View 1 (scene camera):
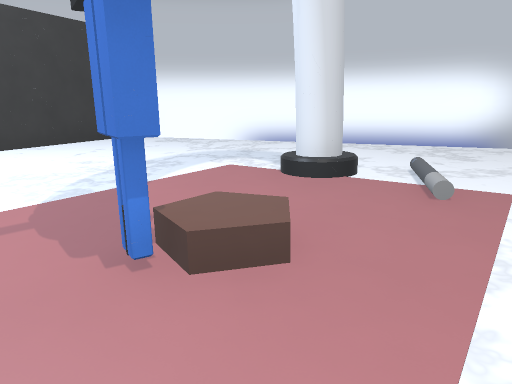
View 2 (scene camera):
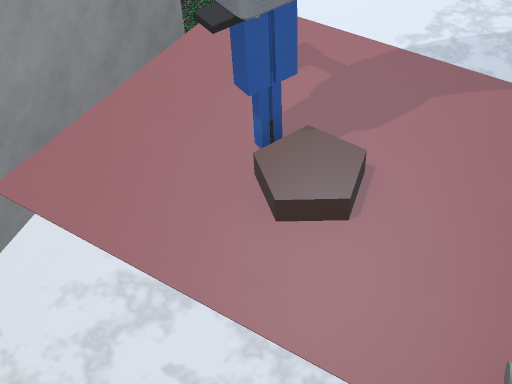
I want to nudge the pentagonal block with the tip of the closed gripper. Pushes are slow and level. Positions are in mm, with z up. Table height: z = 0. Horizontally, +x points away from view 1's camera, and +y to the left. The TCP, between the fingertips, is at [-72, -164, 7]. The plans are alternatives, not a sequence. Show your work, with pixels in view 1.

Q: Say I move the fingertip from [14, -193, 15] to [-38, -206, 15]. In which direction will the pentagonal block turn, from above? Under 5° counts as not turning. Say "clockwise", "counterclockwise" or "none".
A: Center of mass: [228, 226]
Path: [214, 194] to [227, 214]
Looking along the push, its line passes 1 mm left of the center of mass.
That leaves almost no lever to turn it.
Answer: none

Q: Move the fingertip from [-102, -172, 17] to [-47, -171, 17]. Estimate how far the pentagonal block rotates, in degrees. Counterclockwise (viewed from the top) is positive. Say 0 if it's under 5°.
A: Center of mass: [228, 226]
Path: [132, 256] to [163, 217]
Looking along the push, its line passes 36 mm left of the center of mass.
Pushing on the left turns it clockwise.
Answer: -14
